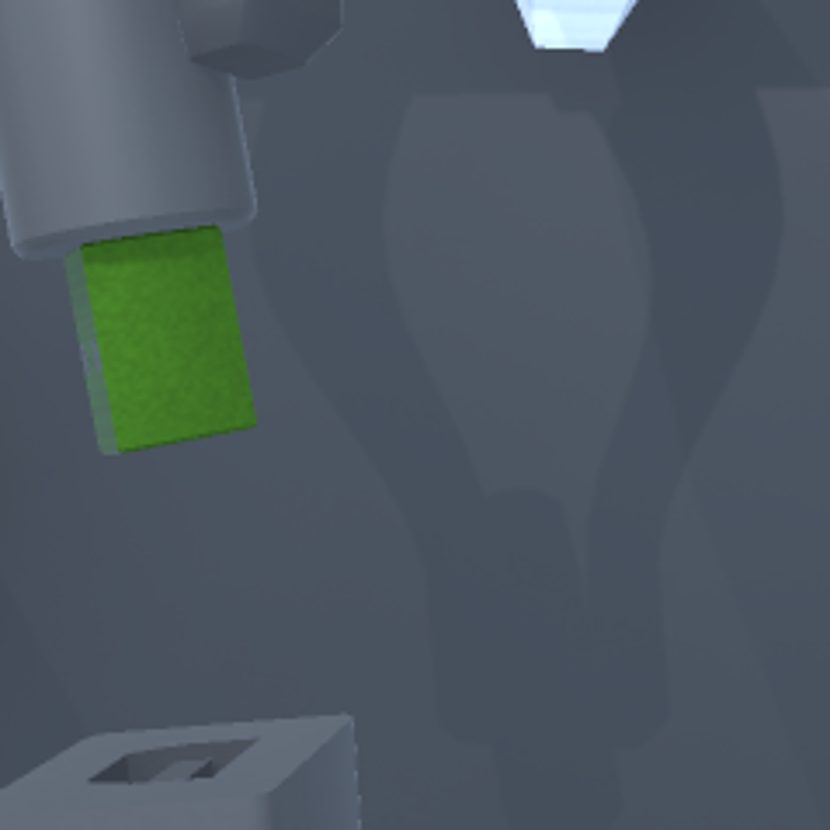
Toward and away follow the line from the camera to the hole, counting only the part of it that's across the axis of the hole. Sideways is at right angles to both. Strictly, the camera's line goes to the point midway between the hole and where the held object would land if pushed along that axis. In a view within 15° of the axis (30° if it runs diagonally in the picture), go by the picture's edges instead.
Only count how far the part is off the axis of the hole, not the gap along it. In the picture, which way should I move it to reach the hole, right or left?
left

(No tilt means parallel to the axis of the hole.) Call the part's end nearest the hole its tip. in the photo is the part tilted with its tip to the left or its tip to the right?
right
